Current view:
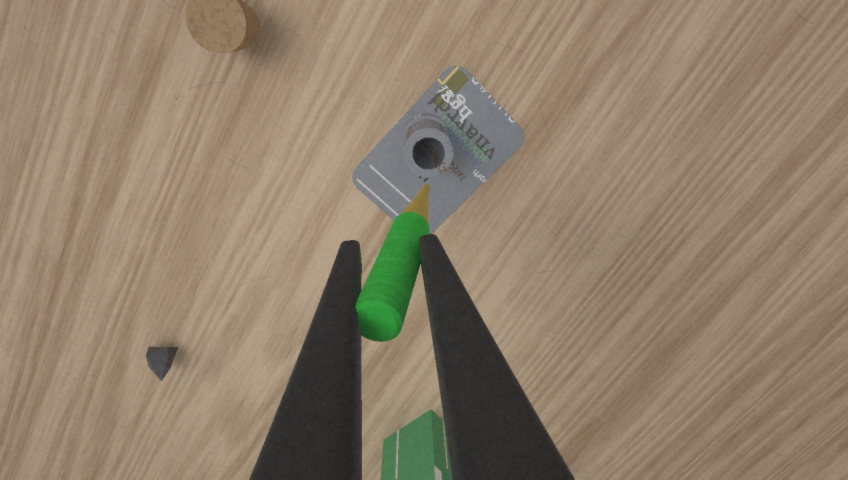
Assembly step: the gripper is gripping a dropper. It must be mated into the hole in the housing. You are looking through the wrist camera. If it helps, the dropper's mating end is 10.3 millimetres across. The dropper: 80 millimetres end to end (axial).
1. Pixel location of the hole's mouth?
[428, 153]
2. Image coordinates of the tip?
[426, 186]
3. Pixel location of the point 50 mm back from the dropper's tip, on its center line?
[401, 254]
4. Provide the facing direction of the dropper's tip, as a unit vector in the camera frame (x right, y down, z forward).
[0.15, -0.48, 0.87]
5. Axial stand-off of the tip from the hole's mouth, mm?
Unclear when looking along the axis: about 64 to 90 mm. A side view would help.
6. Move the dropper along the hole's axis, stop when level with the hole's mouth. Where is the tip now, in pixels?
[422, 147]
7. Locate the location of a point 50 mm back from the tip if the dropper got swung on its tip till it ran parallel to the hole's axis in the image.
[432, 237]
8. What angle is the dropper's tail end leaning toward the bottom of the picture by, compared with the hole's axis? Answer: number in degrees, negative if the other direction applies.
6.4
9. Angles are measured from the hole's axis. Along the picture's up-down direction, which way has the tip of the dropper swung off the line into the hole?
Upward
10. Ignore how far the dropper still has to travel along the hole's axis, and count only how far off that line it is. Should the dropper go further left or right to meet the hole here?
right
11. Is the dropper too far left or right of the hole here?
left
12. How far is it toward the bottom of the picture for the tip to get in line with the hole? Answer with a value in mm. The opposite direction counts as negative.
3.3
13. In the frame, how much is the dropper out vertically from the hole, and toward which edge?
3.3 mm, toward the top edge
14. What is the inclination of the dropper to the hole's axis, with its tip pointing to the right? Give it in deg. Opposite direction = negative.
9.7
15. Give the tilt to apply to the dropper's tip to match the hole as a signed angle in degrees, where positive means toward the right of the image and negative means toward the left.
-9.7°
